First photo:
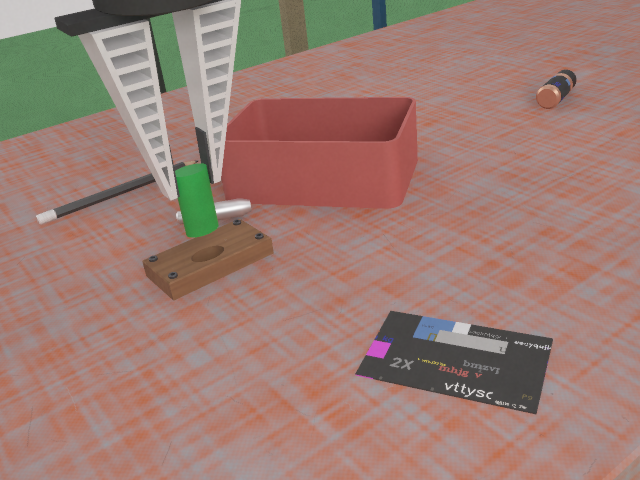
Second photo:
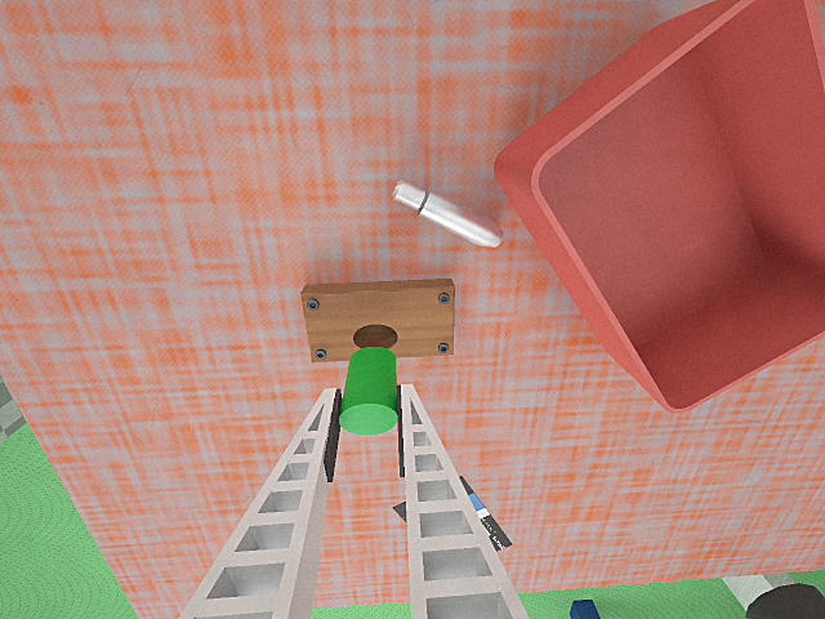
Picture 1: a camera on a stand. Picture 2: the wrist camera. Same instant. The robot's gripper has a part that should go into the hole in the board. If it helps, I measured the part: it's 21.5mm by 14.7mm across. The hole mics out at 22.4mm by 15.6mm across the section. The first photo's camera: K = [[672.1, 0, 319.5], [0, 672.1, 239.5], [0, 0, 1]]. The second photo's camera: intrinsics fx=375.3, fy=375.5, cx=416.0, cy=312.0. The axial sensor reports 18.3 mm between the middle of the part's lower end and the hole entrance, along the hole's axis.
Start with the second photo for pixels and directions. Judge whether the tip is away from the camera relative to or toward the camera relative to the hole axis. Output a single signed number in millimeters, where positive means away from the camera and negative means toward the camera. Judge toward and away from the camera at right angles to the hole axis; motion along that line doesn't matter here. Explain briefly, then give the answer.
The second photo: tip at [372, 360], hole at [375, 338]
The first photo: tip at [202, 229], hole at [207, 253]
Let g be the gap along the axis, d the offset away from the second photo's camera, and s the offset to the right in the second photo
s ≈ -0.5 mm
In the second photo it looks 10.4 mm out along the axis: 0.48 g + 0.88 d = 10.4
In the first photo it looks 15.0 mm out along the axis: 0.87 g - 0.47 d + 0.13 s = 15.0
Solving: g = 18.3 mm, d = 1.8 mm
Final answer: 1.8
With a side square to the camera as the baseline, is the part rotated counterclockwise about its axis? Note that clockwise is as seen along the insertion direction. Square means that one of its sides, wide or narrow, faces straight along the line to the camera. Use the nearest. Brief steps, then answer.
Across its tip, its midline runs from [349, 361] to [395, 359]
Square to the camera, that would run from [349, 359] to [395, 361]
So it's rolled about 8° counterclockwise
Final answer: Yes
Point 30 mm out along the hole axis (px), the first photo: [198, 211]
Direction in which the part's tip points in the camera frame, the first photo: [0.10, 0.86, 0.50]
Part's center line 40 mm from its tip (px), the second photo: [368, 419]
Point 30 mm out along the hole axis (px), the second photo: [373, 371]
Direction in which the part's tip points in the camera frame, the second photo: [-0.06, -0.42, 0.91]
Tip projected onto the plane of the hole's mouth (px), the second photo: [374, 341]
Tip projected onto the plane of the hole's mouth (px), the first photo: [208, 255]
